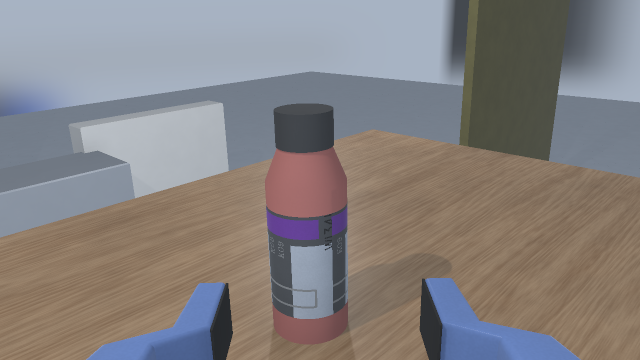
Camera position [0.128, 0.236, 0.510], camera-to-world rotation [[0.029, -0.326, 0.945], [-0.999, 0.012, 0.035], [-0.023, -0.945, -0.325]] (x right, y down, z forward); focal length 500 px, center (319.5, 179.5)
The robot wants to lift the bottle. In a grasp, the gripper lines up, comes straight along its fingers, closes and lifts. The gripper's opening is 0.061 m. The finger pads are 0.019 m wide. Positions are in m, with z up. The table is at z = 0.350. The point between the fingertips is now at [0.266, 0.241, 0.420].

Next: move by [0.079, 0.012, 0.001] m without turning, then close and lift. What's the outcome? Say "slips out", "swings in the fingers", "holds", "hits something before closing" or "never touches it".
slips out

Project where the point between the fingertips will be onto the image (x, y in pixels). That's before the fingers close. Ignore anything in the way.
[302, 210]
